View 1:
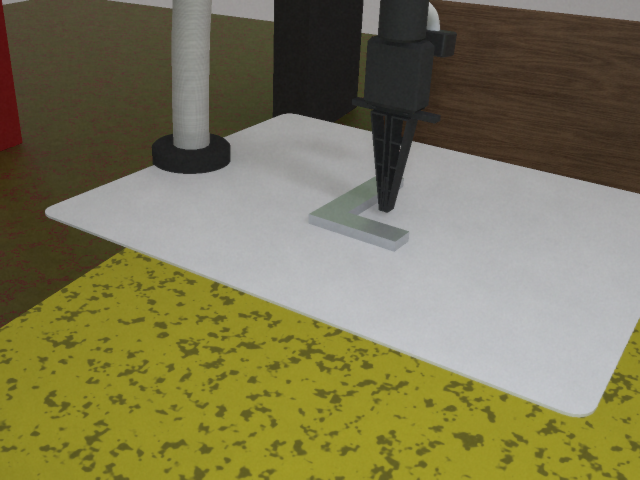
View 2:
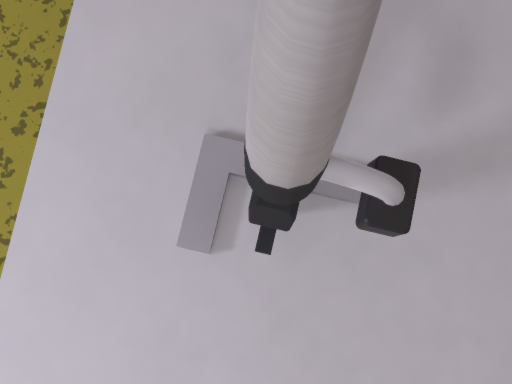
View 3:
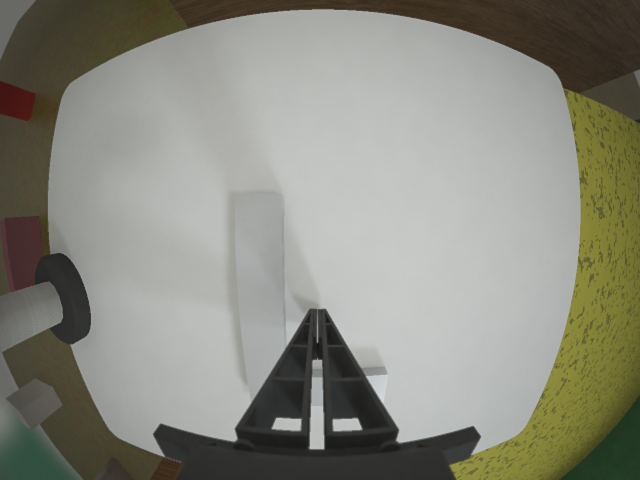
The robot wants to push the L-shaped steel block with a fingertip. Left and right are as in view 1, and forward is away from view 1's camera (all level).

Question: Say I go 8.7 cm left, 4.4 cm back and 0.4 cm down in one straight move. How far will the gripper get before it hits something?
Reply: About 3.0 cm
